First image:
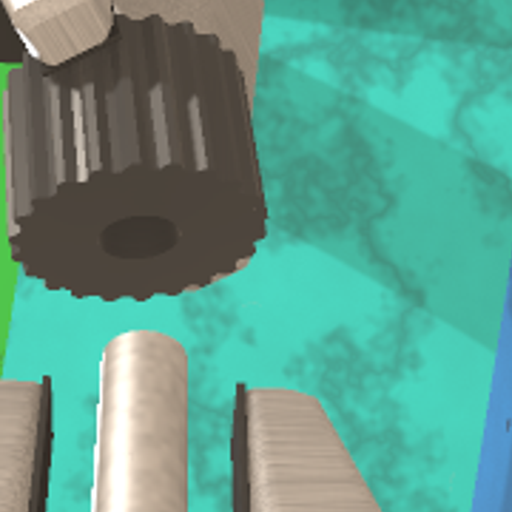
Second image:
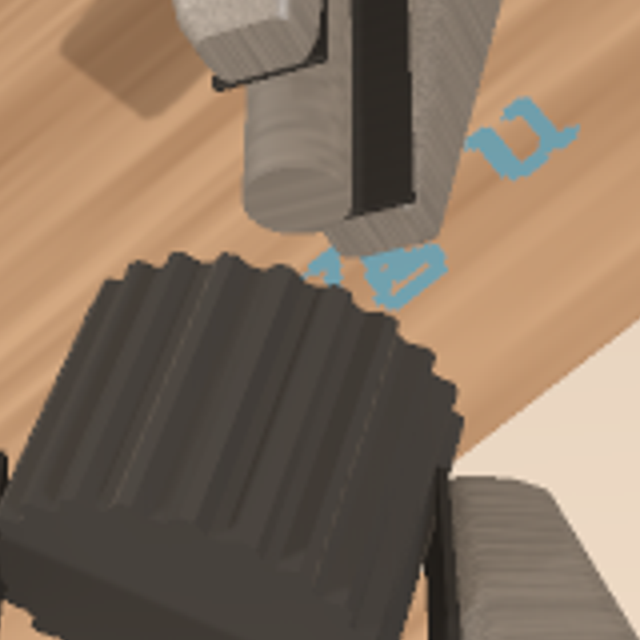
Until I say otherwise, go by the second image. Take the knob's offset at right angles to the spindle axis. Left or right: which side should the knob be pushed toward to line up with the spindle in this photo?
right

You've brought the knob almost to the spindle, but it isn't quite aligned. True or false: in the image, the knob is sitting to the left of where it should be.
True

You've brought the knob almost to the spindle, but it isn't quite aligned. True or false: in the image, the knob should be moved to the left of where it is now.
False

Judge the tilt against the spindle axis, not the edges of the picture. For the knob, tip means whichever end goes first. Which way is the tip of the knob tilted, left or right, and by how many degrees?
Right, 16.6 degrees

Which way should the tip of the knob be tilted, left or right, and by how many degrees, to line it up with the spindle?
Left, 16.6 degrees

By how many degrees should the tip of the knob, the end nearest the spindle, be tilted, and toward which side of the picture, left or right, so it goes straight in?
16.6° to the left
